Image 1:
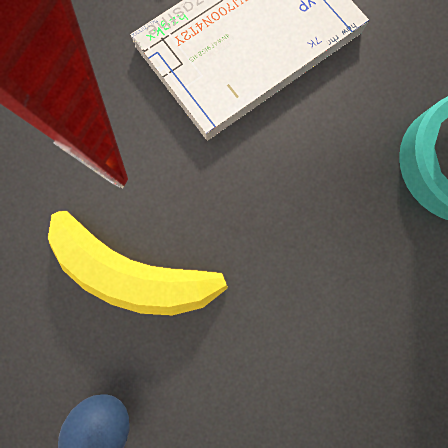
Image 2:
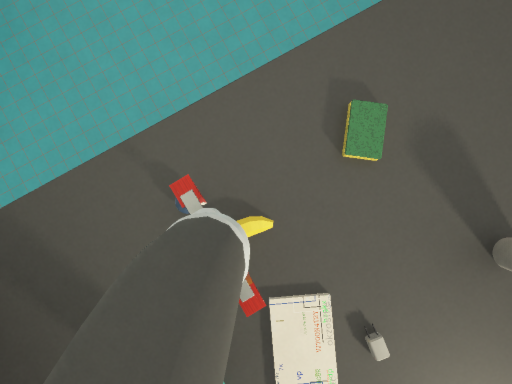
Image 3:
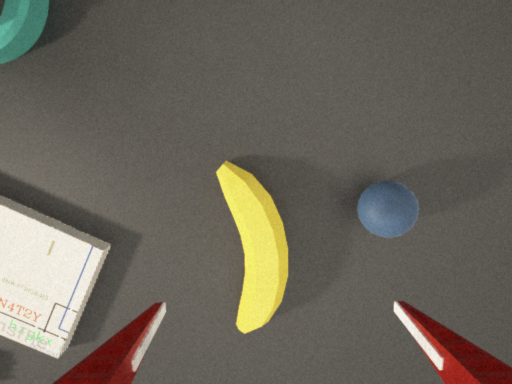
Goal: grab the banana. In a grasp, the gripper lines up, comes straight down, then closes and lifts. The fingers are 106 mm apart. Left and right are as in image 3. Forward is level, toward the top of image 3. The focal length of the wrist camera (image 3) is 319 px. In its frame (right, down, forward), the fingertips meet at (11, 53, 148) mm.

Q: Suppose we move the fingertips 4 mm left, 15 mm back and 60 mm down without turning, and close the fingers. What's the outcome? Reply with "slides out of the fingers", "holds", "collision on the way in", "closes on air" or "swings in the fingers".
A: closes on air

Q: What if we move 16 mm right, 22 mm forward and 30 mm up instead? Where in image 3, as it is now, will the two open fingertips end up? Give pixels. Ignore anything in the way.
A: (184, 295) and (480, 294)

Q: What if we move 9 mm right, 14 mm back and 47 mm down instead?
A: (203, 287) and (375, 286)

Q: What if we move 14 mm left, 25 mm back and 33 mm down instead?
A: (159, 315) and (342, 314)

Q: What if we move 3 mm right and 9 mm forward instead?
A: (171, 289) and (402, 288)

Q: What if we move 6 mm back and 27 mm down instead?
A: (179, 291) and (372, 290)
